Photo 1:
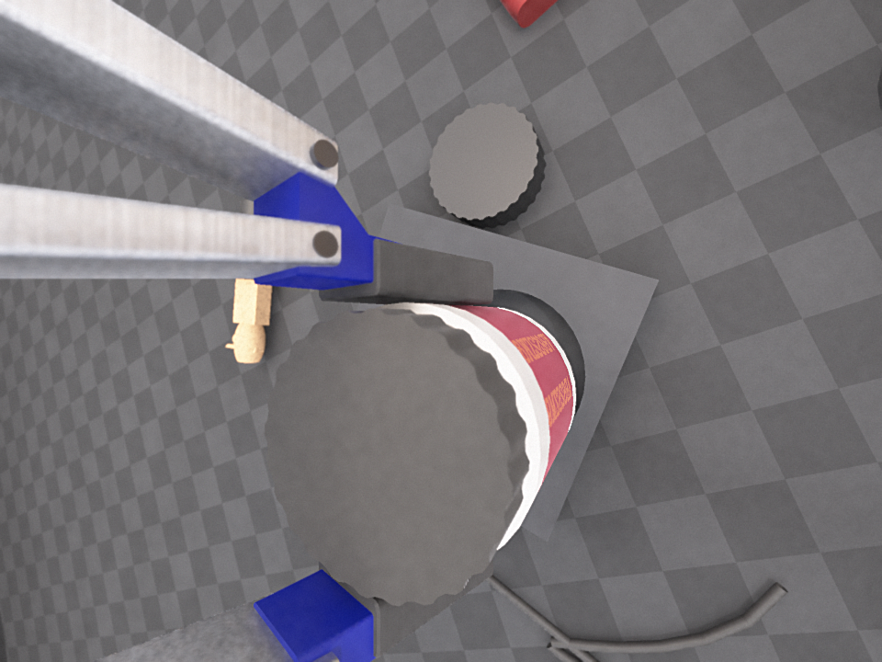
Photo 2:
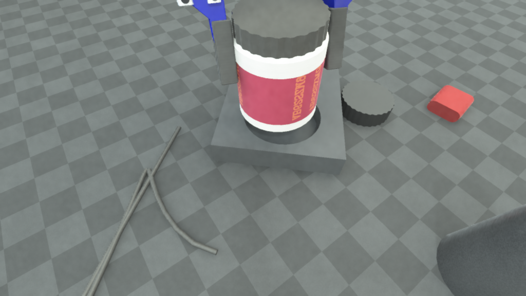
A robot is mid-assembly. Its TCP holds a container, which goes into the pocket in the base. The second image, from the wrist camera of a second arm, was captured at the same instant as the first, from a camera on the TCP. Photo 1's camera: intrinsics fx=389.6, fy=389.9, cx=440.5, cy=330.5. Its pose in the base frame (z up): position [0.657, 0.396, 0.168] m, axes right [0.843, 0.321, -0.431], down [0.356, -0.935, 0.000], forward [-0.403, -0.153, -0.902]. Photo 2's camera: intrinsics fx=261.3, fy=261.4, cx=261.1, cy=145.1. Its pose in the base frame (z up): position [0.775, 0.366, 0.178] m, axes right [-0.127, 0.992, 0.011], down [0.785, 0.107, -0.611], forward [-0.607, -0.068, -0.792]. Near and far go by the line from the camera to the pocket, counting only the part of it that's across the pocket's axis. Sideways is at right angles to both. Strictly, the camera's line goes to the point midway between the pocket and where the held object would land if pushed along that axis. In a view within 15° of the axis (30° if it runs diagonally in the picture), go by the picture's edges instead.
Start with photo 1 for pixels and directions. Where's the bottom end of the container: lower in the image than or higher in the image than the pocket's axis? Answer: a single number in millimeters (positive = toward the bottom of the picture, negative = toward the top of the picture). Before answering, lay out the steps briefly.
Leading end at [490, 389], pocket at [497, 371]
Gap along the axis ≈ 12.6 mm
Pushed straight in, it lands at [500, 385]
Its miss has a component of 13.4 px toward the bottom of the picture
Scale that way ≈ 2.6 px/mm
Offset = 13.4 / 2.6 = 5.2 mm
Answer: 5.2

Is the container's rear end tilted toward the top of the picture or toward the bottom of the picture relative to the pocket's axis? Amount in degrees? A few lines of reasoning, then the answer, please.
Leading end at [490, 389]
50 mm back along its center line: [425, 424]
If it were straight, that would be at [425, 417]
The difference has a component of 7.3 px toward the bottom of the picture
At about 4.17 px/mm, that's 7.3 / 4.17 = 1.8 mm
Its rear end leans asin(1.8 / 50) = 2° that way, so its leading end points toward the top of the picture
Answer: down, 2°

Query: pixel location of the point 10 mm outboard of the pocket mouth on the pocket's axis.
[489, 374]

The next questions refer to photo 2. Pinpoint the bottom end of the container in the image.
[277, 105]

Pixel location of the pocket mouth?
[282, 114]

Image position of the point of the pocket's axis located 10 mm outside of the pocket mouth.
[283, 105]

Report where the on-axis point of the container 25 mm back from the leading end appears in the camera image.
[278, 79]

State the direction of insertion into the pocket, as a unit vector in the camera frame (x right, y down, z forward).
[-0.01, 0.61, 0.79]

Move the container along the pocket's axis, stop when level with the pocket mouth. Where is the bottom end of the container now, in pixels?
[276, 116]

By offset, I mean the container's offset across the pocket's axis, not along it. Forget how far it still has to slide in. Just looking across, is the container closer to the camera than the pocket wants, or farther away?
closer
